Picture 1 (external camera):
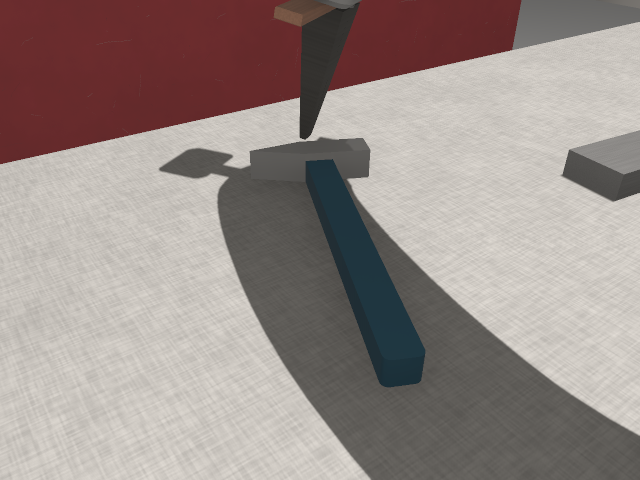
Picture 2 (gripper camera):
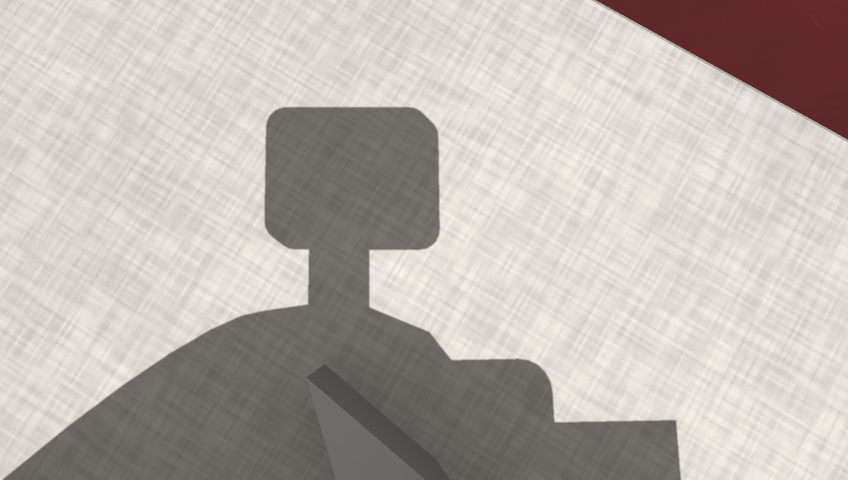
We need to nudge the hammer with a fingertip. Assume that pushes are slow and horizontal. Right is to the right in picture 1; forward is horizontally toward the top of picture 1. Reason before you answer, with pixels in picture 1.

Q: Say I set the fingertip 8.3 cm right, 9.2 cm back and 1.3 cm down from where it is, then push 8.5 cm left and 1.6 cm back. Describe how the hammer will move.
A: Center of mass: [323, 169]
Path: [449, 225] to [296, 239]
Looking along the push, its line passes 7.9 cm left of the center of mass.
Pushing on the left turns it clockwise.
Answer: It slides, and turns clockwise by about 25° (seen from above).
